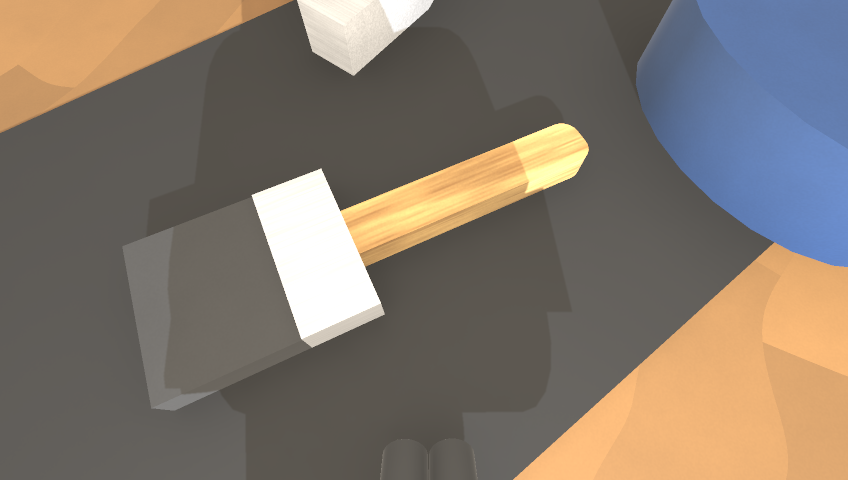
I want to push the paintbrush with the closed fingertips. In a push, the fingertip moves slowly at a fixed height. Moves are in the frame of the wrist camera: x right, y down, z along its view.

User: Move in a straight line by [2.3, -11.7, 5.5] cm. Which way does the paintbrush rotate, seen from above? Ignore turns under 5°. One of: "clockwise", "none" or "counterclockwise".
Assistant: counterclockwise
